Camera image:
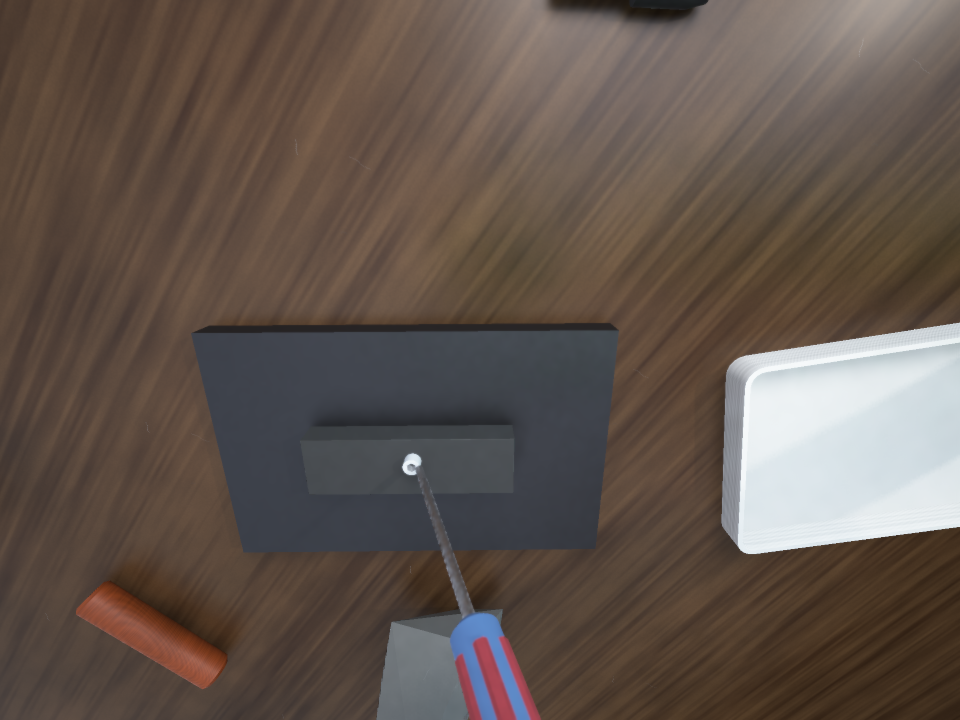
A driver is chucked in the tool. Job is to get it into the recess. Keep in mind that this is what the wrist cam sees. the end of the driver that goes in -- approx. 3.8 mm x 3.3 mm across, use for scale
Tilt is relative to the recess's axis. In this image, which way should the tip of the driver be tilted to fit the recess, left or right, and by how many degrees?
Right, 17.6 degrees
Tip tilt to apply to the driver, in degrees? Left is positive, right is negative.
-17.6°
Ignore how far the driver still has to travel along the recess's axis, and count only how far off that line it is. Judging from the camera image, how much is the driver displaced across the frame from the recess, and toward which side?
3.4 mm toward the right
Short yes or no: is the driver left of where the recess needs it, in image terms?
No
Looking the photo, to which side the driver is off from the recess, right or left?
Right
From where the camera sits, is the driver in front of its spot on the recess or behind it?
in front
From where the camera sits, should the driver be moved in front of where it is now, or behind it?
behind
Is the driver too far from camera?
No
